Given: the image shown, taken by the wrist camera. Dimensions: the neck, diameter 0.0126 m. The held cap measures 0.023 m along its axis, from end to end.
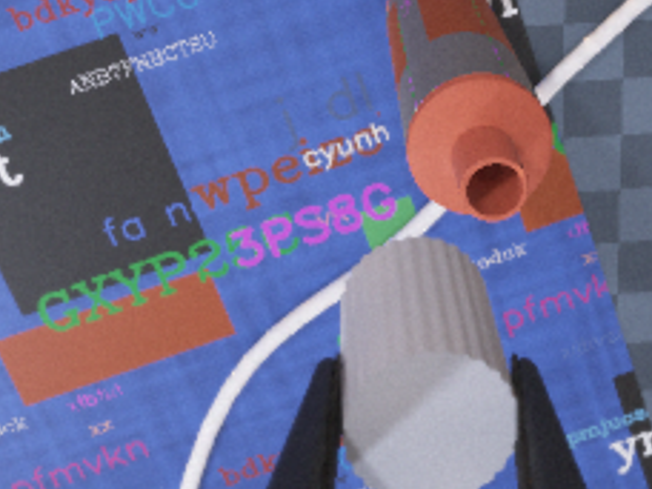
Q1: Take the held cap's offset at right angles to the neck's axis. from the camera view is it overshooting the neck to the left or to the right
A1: to the left
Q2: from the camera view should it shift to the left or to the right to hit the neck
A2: to the right
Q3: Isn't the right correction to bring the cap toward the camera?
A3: No
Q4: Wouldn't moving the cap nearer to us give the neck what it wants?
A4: No
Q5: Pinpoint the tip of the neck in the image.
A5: (494, 190)
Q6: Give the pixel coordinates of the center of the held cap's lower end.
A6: (413, 302)
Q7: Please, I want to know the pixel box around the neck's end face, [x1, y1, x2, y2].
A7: [459, 157, 529, 222]
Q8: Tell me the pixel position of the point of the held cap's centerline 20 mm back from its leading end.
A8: (429, 410)
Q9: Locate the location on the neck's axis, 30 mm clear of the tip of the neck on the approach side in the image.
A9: (528, 290)
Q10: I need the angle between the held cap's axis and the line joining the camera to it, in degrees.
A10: 35°
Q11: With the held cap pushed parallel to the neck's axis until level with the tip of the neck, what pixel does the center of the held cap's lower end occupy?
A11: (395, 162)
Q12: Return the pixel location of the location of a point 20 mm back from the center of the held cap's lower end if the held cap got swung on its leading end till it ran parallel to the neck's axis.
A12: (427, 411)
